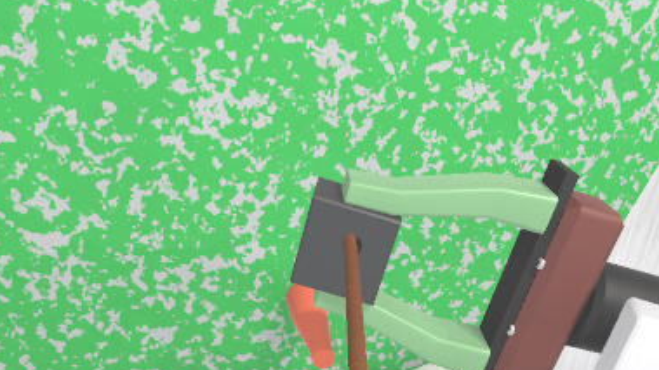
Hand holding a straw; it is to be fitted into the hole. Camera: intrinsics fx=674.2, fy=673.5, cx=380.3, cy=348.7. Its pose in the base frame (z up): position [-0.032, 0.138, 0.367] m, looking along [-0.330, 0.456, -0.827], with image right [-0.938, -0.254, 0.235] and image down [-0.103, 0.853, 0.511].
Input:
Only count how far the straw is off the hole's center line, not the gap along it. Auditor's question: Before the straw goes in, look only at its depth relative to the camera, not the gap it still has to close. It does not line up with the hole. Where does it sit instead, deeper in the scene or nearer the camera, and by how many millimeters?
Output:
Nearer the camera, 9 mm
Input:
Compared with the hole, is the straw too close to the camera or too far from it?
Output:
Too close
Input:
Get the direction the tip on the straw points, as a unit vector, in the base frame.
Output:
[-0.18, 0.01, -0.98]
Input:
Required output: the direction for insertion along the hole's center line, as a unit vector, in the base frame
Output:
[-0.24, 0.00, -0.97]
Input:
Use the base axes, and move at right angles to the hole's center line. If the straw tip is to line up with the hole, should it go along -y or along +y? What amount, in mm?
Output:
+y, 9 mm
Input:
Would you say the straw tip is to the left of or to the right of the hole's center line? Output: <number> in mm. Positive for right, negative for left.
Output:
-1
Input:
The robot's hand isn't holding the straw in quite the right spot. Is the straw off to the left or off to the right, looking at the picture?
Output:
It's off to the left.
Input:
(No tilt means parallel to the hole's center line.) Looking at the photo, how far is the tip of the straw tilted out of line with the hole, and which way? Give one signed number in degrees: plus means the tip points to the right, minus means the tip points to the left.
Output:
-3°
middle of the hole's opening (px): (352, 245)
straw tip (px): (349, 239)
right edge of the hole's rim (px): (362, 246)
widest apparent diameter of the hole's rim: 21 px
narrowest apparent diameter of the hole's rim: 20 px
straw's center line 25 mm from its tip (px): (351, 262)
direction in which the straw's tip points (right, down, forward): [-0.06, -0.47, 0.88]
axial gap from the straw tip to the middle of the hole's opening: 18 mm
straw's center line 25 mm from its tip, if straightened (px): (347, 262)
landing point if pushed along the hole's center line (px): (351, 224)
